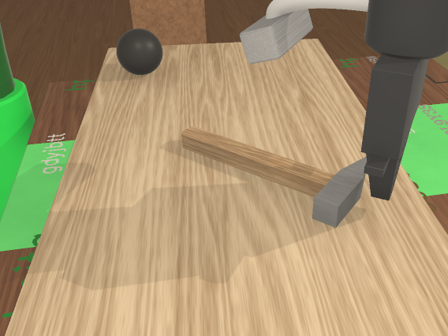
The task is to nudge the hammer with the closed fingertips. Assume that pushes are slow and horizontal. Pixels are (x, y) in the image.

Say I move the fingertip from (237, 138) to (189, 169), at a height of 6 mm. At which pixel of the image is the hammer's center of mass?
(331, 188)

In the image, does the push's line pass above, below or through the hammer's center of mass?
Above it

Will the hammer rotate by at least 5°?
Yes
